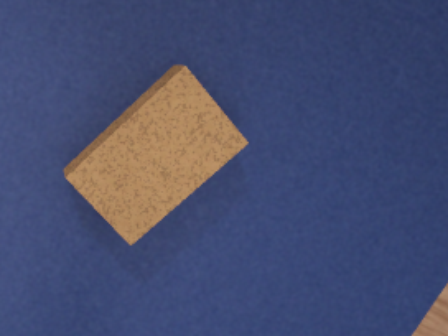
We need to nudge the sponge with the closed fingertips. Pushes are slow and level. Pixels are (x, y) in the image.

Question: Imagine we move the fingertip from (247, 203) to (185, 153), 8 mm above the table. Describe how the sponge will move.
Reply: It slides, and turns counterclockwise by about 15° (seen from above).

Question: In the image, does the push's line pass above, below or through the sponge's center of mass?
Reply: Above it

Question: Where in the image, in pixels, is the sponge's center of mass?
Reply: (152, 156)

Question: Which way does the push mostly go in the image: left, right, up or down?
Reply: left
